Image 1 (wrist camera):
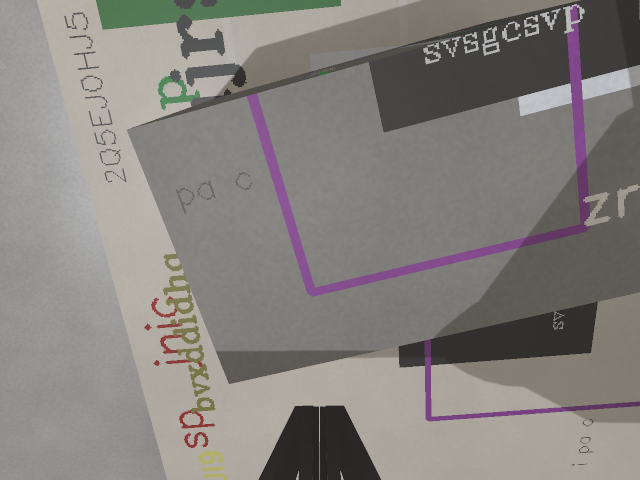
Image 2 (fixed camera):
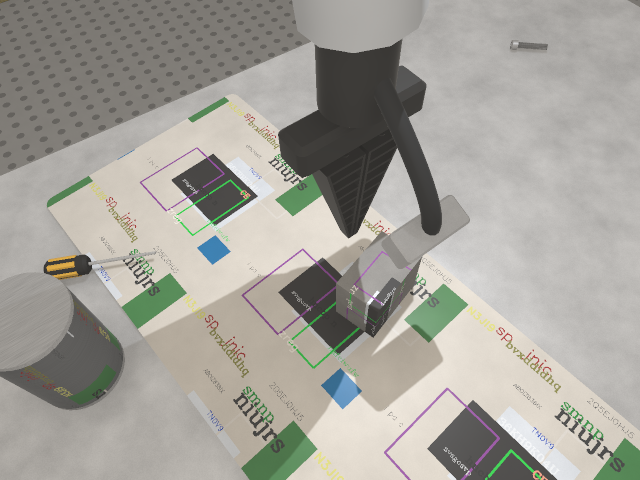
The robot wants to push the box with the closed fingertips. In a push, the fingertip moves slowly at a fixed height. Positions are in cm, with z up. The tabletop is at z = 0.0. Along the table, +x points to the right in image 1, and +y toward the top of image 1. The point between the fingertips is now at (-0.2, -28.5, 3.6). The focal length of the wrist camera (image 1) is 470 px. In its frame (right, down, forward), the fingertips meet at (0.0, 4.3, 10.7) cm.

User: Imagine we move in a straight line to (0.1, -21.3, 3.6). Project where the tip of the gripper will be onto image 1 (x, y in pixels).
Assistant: (341, 98)

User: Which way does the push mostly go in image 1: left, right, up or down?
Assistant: up

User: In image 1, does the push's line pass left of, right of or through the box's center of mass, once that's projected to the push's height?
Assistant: Left of it

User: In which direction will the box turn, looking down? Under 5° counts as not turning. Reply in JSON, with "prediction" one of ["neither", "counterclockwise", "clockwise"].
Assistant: {"prediction": "clockwise"}
